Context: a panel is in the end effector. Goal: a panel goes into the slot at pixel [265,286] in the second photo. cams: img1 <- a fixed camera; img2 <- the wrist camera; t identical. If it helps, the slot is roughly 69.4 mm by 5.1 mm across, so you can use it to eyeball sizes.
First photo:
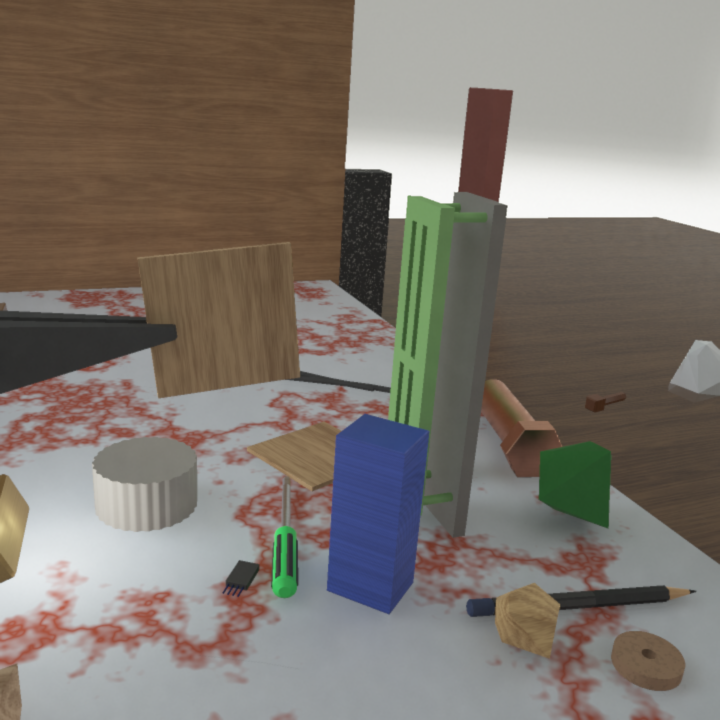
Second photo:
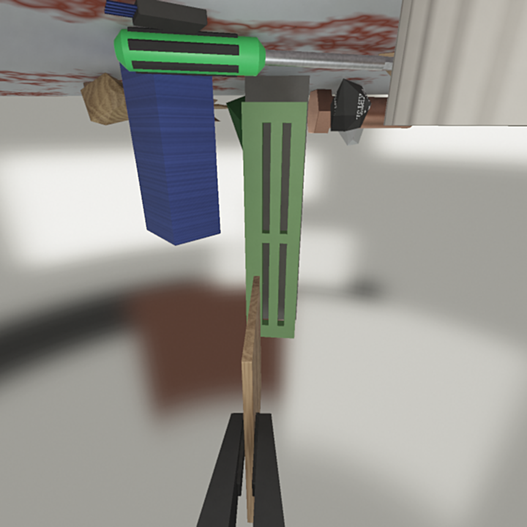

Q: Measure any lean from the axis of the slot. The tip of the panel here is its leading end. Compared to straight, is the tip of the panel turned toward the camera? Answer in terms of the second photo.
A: No
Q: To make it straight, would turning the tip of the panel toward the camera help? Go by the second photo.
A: Yes
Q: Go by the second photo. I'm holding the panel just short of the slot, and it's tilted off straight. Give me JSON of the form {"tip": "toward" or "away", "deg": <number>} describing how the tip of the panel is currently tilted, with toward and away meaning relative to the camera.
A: {"tip": "away", "deg": 6}
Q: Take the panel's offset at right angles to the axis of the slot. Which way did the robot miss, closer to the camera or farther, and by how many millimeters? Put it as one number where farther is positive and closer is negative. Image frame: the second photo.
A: -7 mm
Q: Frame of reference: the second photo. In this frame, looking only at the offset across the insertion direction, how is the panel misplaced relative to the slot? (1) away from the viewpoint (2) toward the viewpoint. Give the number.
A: 2
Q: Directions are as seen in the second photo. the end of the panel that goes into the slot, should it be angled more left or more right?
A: right
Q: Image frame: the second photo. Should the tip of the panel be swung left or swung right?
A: It should be swung right.
